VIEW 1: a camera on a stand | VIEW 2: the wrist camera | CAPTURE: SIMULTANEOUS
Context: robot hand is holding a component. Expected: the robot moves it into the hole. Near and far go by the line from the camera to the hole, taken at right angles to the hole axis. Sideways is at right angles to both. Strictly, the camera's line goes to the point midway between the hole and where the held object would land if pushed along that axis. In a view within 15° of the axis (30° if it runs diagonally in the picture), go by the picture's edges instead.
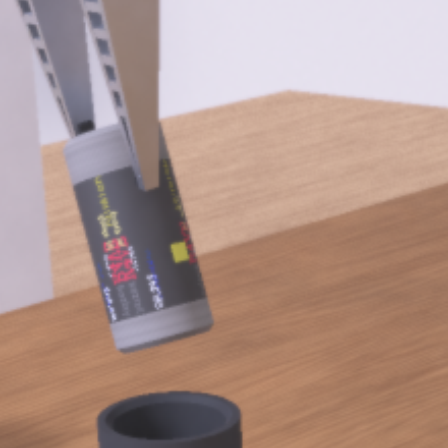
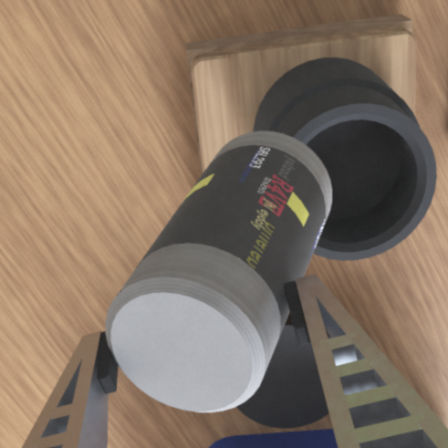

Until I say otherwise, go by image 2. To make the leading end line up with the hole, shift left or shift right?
right

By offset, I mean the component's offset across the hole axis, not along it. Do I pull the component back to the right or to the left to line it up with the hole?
right

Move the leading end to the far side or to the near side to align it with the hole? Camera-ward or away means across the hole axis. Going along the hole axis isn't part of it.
far side

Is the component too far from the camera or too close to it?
Too close to the camera, by 14.4 mm.
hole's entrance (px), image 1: (168, 416)
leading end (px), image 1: (166, 342)
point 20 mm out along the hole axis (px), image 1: (164, 354)
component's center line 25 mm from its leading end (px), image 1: (146, 265)
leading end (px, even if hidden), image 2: (270, 188)
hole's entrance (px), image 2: (354, 186)
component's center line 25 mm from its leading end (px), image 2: (243, 237)
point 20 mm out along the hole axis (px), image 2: (368, 211)
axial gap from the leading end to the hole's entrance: 1.56 cm
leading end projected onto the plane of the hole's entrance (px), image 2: (265, 170)
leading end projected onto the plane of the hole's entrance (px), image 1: (169, 388)

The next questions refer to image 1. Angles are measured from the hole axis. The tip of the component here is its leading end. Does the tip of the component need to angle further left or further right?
Further left

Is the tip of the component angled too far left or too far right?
Too far right
